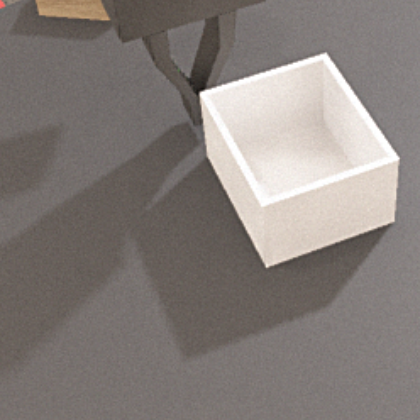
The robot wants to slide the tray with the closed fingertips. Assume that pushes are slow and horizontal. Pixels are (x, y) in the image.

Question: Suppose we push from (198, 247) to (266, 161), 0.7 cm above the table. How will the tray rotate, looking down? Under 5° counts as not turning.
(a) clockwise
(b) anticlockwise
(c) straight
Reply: a
